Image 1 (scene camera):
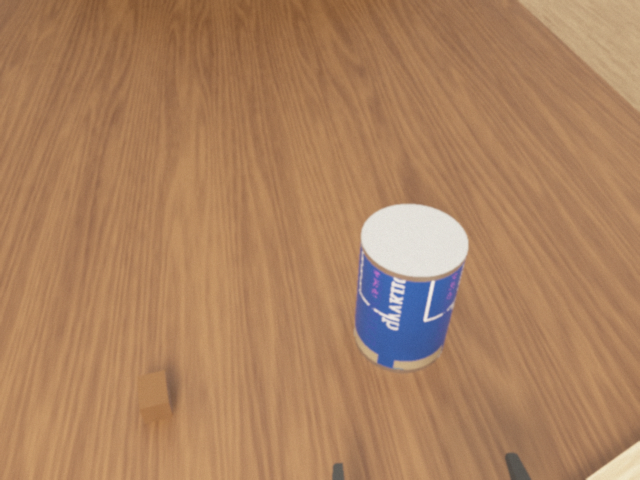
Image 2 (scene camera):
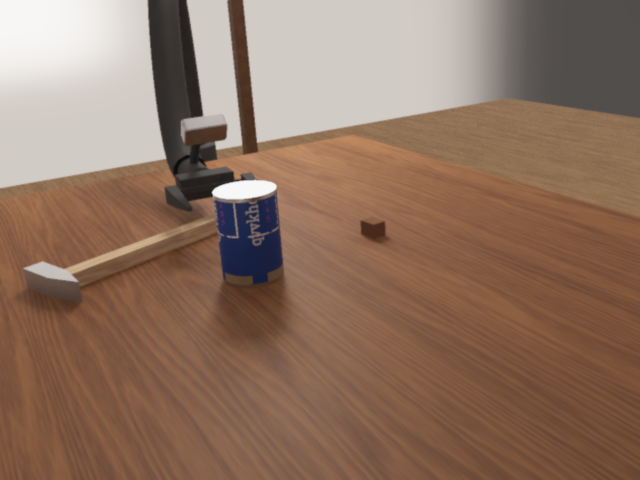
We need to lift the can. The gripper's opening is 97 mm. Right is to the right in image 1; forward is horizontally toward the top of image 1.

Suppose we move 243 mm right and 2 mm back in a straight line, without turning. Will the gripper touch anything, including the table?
No.
